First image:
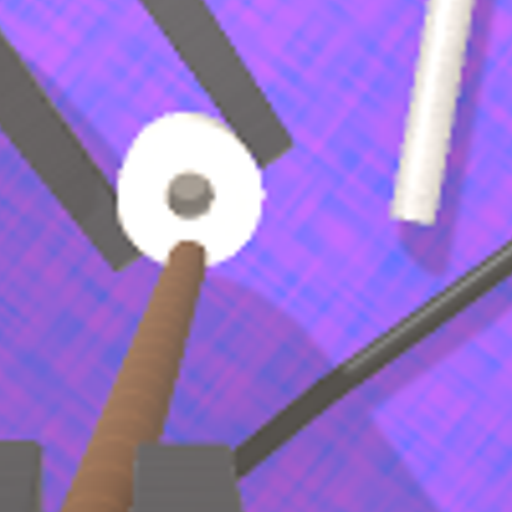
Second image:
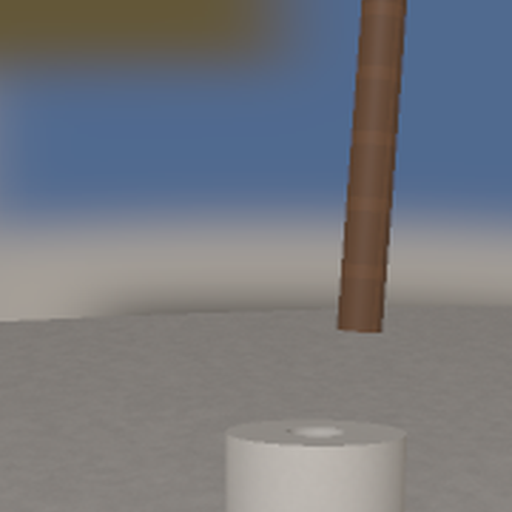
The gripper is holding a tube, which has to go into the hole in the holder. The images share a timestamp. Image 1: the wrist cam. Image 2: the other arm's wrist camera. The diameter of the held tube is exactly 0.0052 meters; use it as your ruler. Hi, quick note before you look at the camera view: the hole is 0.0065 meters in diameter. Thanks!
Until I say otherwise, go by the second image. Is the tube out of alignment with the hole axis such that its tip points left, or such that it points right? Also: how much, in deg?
Left, 3 degrees

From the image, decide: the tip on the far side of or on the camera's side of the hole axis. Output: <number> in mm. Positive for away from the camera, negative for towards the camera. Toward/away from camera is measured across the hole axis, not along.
5.6

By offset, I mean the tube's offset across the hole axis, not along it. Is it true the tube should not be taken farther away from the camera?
Yes
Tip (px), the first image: x=188, y=259
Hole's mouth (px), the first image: x=189, y=195
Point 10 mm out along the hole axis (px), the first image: x=190, y=202
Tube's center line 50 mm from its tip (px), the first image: x=163, y=332
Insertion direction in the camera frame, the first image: [0.02, -0.07, 1.00]
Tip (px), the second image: x=359, y=330
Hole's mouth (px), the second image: x=316, y=431
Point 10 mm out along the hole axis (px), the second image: x=317, y=339
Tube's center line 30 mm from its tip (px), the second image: x=379, y=68
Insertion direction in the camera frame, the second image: [-0.02, 0.99, 0.12]
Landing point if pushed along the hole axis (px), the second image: x=357, y=425
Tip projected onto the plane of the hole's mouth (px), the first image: x=187, y=249

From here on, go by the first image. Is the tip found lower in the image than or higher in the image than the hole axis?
Lower

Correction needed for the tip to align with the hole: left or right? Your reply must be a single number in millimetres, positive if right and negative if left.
0.3

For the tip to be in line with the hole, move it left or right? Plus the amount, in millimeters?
Right, 0.3 mm
